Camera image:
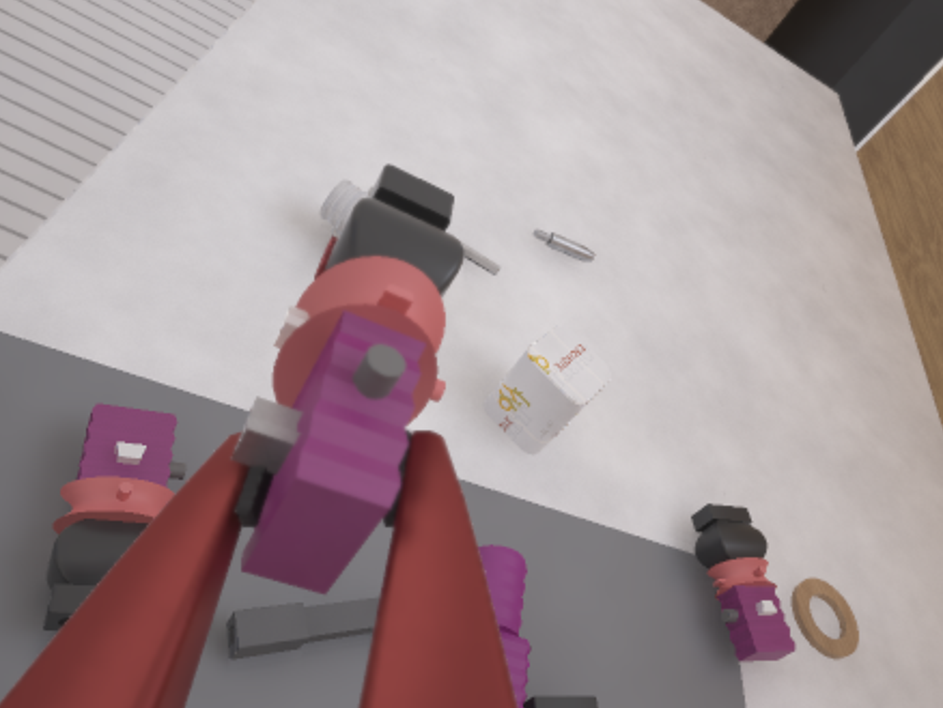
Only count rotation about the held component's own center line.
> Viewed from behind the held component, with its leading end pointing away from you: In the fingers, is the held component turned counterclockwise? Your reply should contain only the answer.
no
